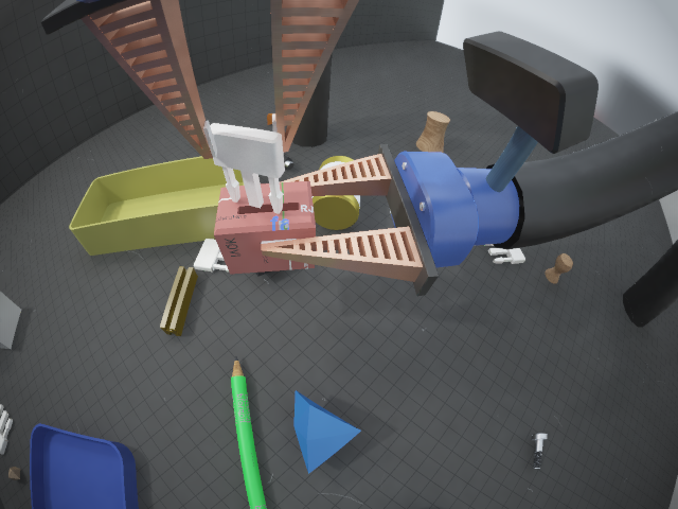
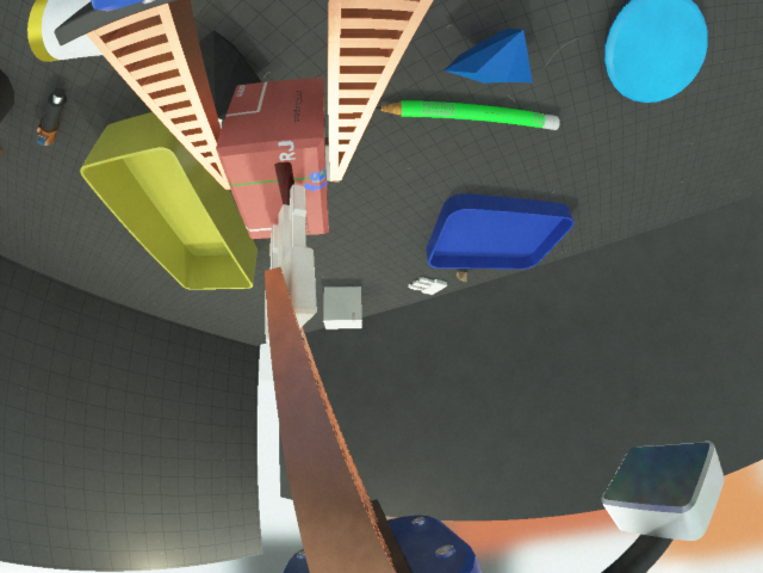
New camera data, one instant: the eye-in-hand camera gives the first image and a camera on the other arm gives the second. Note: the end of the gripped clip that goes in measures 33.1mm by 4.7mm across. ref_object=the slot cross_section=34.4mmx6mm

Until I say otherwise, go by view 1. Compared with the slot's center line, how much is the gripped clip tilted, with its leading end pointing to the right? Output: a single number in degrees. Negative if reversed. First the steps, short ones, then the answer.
Leading end at (256, 204)
30 mm back along its center line: (247, 162)
If it were straight, that would be at (249, 161)
The difference has a component of 2.1 px to the left
At about 2.09 px/mm, that's 2.1 / 2.09 = 1.0 mm
Its tail end leans asin(1.0 / 30) = 2° that way, so its leading end points to the right
Answer: 2
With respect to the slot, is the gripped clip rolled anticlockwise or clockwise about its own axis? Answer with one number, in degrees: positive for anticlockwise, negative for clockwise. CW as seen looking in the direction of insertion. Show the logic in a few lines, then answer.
Across its leading end, its midline runs from (234, 198) to (281, 210)
Matched to the slot, that would run from (230, 207) to (283, 201)
So it's rolled about 26° clockwise
Answer: -26
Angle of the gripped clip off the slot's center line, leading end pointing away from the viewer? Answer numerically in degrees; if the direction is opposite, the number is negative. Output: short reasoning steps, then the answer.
If it were straight, the gripped clip would be seen about 44° from end-on
It's seen about 44° from end-on
Its tail end leans 44 - 44 = 0°
Answer: 0
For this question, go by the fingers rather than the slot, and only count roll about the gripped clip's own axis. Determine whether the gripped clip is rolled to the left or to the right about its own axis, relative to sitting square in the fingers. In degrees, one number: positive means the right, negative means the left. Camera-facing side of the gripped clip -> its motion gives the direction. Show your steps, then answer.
Across its leading end, its midline runs from (234, 198) to (281, 210)
Square in the fingers, that would run from (230, 207) to (283, 201)
So it's rolled about 26° to the left
Answer: -26
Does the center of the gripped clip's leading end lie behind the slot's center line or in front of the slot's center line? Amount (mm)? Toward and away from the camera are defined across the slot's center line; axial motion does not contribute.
2.5 mm behind
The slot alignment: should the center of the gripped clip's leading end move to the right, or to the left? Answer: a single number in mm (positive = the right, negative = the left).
5.9
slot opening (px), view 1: (268, 208)
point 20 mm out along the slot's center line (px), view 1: (264, 181)
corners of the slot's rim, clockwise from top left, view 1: (238, 206), (299, 202), (299, 210), (237, 214)
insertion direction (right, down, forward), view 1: [-0.08, 0.56, 0.83]
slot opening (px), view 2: (288, 195)
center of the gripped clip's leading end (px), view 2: (286, 209)
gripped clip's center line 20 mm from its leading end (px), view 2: (286, 254)
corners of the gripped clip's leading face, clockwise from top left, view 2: (293, 184), (305, 186), (281, 230), (270, 228)
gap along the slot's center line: 1.9 mm
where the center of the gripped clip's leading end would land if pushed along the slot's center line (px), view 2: (286, 205)
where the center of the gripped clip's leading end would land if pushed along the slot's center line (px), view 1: (257, 206)
